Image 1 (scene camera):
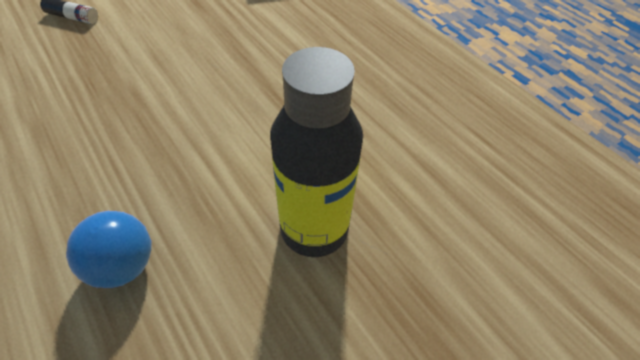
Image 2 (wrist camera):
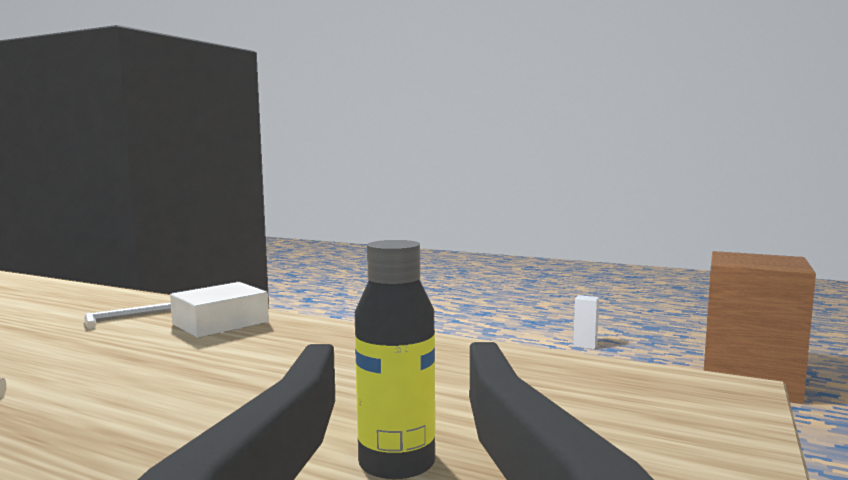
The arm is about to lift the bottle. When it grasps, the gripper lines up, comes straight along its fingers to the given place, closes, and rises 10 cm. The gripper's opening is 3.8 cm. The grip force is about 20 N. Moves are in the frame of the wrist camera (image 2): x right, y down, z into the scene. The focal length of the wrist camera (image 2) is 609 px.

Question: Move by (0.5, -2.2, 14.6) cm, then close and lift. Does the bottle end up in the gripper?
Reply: No.

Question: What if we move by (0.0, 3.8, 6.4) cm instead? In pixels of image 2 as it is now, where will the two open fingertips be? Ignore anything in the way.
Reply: (359, 434) and (457, 432)

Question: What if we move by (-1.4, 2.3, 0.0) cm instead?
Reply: (285, 454) and (419, 452)

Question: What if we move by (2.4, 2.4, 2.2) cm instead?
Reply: (420, 434) and (538, 432)

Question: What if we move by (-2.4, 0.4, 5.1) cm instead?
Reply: (289, 355) and (393, 353)

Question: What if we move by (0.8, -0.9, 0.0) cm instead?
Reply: (362, 342) and (496, 341)

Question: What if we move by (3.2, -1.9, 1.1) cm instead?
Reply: (447, 302) and (573, 301)

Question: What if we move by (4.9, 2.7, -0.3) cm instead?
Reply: (510, 473) and (646, 470)
